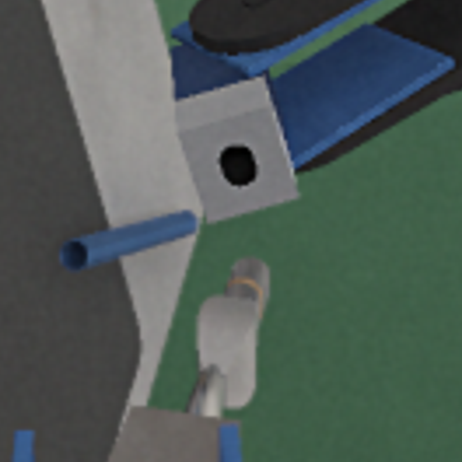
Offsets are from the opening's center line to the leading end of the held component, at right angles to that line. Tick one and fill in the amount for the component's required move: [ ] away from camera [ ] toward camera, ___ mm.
Away from camera, 3.5 mm

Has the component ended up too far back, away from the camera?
No

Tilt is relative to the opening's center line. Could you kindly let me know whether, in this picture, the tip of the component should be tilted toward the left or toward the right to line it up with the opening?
The tip should be tilted toward the left.

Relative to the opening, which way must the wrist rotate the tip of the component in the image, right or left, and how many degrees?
Left, 15 degrees

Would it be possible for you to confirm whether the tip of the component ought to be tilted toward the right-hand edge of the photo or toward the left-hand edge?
It ought to be tilted toward the left-hand edge.

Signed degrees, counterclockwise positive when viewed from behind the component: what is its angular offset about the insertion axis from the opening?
-17

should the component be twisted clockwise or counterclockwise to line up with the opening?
counterclockwise

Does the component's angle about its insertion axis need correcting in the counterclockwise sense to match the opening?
Yes.

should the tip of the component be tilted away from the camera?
no

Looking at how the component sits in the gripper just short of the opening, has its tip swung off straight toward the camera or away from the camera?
Its tip has swung 6° away from the camera.
